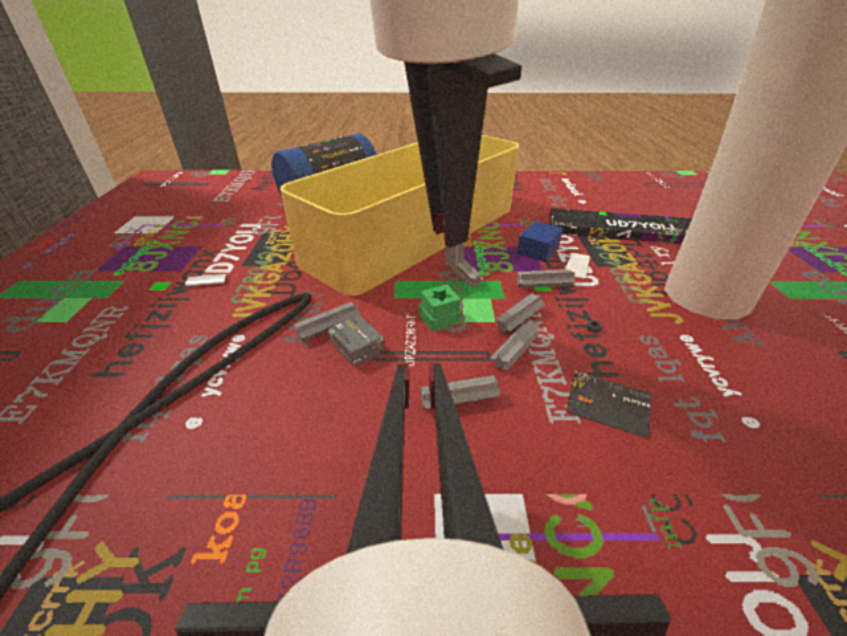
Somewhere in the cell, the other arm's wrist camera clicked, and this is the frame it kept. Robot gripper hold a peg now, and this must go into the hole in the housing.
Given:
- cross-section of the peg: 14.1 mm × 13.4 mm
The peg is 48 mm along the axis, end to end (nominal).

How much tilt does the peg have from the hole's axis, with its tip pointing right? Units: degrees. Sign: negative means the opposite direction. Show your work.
Tip at x=454, y=262
10 mm back along its center line: x=453, y=251
If it were straight, that would be at x=454, y=250
The difference has a component of 0.8 px left
At about 1.38 px/mm, that's 0.8 / 1.38 = 0.6 mm
Its upper end leans asin(0.6 / 10) = 3° that way, so its tip points right
So: +3
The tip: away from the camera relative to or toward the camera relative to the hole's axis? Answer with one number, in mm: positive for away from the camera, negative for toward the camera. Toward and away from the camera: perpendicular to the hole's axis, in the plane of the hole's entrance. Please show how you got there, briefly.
Tip at x=454, y=262, hole at x=440, y=295
Gap along the axis ≈ 23.6 mm
Pushed straight in, it lands at x=452, y=288
Its miss has a component of 7.0 px away from the camera
Scale that way ≈ 0.74 px/mm
Offset = 7.0 / 0.74 = 9.5 mm
So: +9.5
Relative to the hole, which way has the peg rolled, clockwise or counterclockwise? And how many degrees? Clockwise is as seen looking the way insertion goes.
Unclear from this view: somewhere between 14° clockwise and 16° counterclockwise. I'd look again from closer, or from another side.
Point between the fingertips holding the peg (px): x=450, y=236
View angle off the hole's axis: 55°
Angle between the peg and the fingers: 0°
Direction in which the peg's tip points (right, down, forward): [0.07, 0.68, 0.73]
